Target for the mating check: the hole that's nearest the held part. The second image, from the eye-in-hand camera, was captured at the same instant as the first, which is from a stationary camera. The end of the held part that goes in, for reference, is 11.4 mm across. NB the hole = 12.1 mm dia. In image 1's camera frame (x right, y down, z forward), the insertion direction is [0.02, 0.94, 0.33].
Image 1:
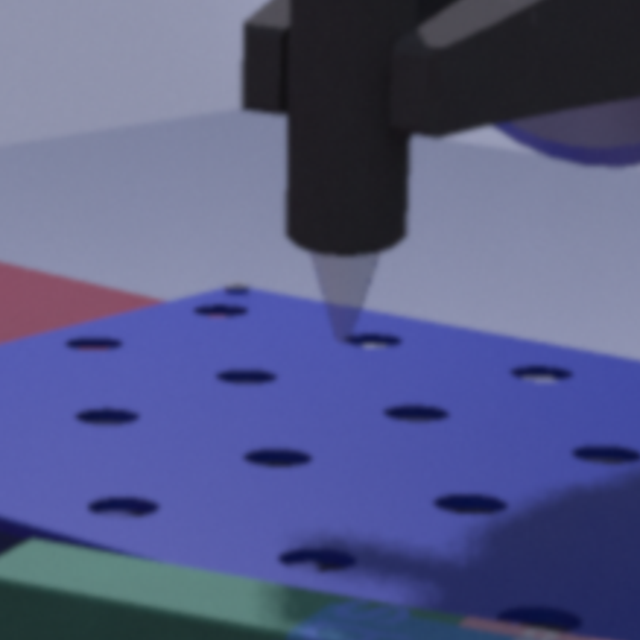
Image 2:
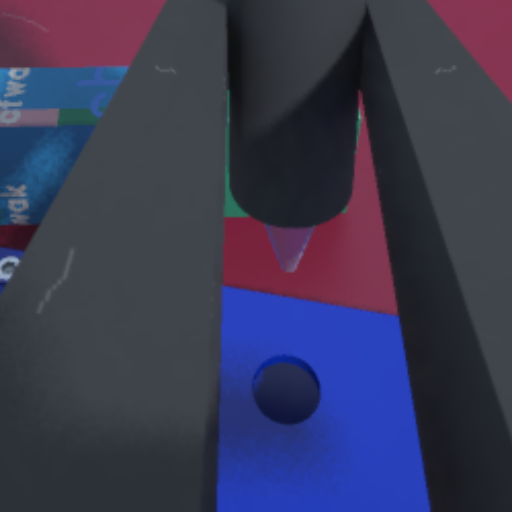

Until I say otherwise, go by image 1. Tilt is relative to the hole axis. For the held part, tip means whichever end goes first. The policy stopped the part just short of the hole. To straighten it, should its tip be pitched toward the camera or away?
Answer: Its tip should be pitched toward the camera.
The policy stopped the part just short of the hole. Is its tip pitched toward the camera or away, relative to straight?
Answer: Its tip is pitched away from the camera.
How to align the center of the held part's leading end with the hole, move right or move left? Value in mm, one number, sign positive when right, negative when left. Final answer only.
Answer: -3
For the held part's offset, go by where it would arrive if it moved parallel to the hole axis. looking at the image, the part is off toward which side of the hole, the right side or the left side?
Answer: the right side
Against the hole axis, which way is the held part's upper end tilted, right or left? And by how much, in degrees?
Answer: Left, 1°
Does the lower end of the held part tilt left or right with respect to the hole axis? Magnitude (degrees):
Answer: Right, 1°
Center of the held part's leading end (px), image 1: [342, 340]
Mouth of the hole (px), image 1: [317, 559]
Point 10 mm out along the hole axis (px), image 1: [319, 498]
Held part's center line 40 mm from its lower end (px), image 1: [350, 79]
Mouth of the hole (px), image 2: [286, 388]
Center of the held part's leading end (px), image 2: [288, 266]
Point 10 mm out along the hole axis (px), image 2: [290, 355]
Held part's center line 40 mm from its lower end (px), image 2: [294, 47]
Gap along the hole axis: 35 mm
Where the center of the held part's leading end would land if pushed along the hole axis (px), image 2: [273, 394]
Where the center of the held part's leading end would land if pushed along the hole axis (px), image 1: [334, 560]
